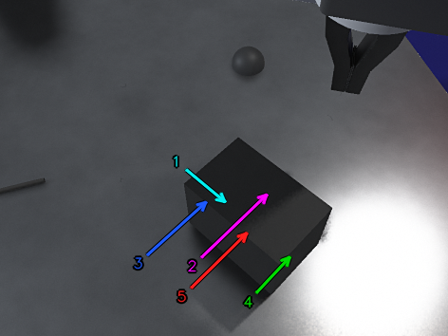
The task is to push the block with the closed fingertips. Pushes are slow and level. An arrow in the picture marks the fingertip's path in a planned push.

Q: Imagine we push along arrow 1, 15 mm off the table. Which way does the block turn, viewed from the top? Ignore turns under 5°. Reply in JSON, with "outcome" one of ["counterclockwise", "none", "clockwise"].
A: {"outcome": "none"}
